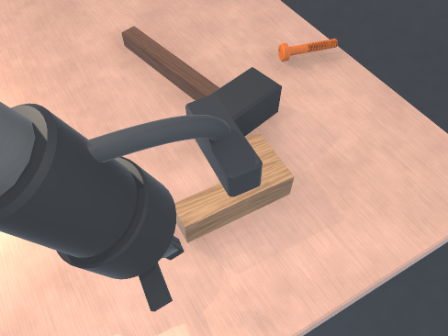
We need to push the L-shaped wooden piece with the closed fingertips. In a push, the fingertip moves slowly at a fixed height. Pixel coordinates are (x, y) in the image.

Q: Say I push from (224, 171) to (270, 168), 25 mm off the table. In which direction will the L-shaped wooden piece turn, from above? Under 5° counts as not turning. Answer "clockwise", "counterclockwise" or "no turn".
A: clockwise
